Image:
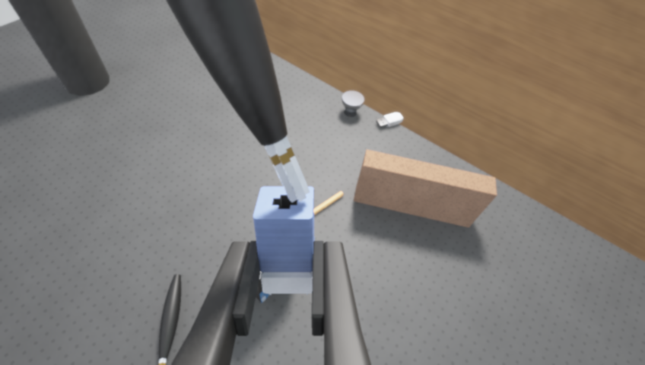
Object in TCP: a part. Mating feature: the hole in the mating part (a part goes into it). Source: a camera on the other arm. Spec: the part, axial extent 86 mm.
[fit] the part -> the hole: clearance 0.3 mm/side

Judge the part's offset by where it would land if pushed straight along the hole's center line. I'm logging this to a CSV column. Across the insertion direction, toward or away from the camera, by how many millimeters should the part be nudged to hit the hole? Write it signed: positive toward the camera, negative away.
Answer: -0.7

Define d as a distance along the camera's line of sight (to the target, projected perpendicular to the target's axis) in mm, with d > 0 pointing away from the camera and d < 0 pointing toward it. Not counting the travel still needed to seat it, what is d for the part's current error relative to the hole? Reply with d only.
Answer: -0.7

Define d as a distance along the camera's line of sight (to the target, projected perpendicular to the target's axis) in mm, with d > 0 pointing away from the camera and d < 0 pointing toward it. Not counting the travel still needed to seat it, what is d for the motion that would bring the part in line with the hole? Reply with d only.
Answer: 0.7

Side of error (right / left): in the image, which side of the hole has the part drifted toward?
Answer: Right

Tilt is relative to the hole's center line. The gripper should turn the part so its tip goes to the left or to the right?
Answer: So the tip goes to the left.

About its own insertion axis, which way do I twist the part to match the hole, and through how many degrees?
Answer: Clockwise, through 25 degrees.

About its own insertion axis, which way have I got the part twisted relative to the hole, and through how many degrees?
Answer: Counterclockwise, through 25 degrees.
